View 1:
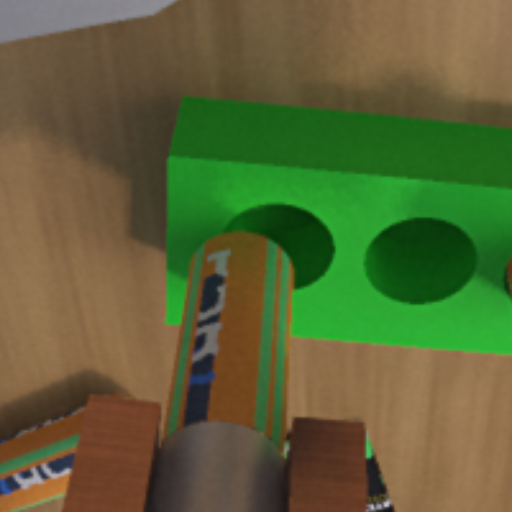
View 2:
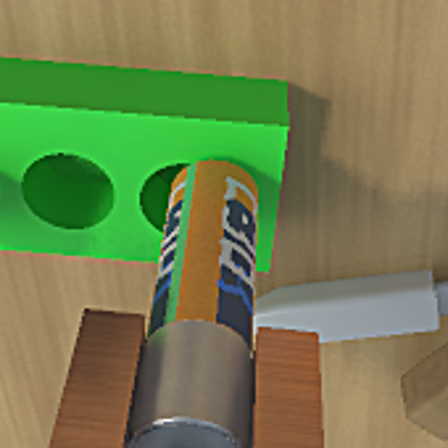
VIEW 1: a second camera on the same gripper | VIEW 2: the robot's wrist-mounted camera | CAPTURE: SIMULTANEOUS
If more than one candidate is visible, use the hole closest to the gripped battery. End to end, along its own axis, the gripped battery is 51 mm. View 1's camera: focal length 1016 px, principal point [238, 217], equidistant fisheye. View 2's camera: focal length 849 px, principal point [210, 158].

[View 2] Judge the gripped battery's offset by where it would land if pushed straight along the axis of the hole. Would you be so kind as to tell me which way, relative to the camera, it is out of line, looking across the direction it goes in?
Toward the camera

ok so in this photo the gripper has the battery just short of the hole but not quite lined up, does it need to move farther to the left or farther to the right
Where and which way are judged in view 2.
farther to the left

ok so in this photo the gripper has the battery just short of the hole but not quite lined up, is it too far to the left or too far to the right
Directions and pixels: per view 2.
too far to the right

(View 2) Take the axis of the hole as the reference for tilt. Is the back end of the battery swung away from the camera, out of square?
Yes

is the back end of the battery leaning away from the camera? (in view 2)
yes

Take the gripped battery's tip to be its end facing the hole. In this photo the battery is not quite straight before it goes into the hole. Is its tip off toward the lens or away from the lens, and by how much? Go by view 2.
Toward the lens, 2°
